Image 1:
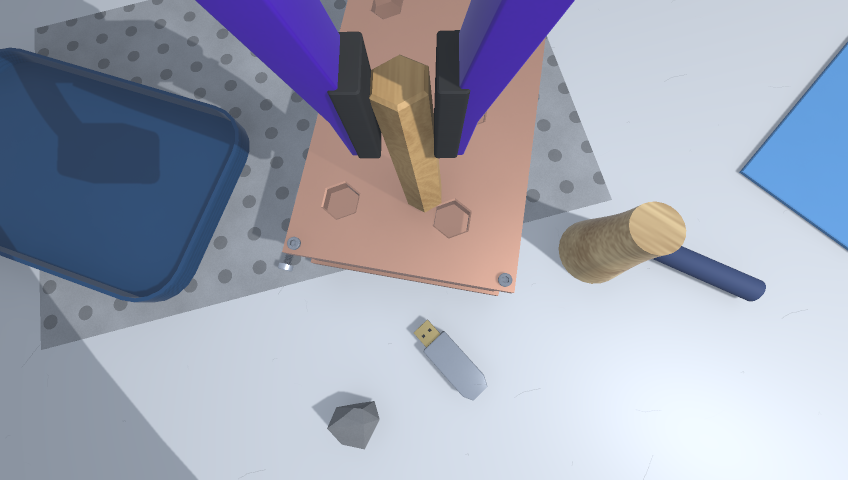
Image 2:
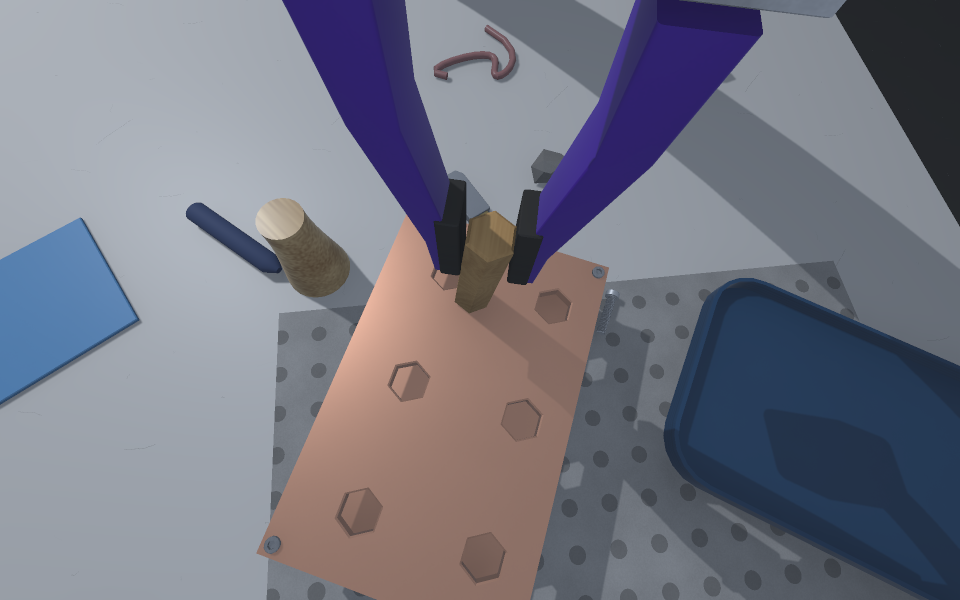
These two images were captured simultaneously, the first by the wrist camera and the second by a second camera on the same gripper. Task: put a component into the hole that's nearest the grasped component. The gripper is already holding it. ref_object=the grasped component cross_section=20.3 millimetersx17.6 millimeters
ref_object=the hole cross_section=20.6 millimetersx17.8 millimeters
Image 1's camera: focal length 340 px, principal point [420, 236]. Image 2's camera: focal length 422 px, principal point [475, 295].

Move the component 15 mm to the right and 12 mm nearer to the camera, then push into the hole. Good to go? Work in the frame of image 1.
Not yet. Tilt the component's back end 4.1° to the right and 4.3° nearer to the camera, pivoting on its tip. Turn it 9.8° clockwise, as seen from its back end. Then make that move, and push it straight in.
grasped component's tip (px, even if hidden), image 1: [425, 195]
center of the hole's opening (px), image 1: [451, 218]
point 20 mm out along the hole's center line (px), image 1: [454, 207]
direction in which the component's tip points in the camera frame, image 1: [0.11, 0.28, 0.95]
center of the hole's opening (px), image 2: [450, 272]
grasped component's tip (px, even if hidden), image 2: [471, 296]
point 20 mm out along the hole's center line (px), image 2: [449, 257]
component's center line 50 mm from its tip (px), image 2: [481, 267]
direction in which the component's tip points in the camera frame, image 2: [-0.09, 0.25, 0.96]
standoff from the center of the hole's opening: 1 mm
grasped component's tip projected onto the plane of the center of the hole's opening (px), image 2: [471, 296]
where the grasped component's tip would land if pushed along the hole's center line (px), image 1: [425, 196]
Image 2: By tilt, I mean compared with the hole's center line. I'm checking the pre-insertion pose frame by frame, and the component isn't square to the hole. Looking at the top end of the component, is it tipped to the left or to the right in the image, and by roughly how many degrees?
To the right, about 3.1°
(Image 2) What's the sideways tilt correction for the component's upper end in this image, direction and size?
Left, 3.1°
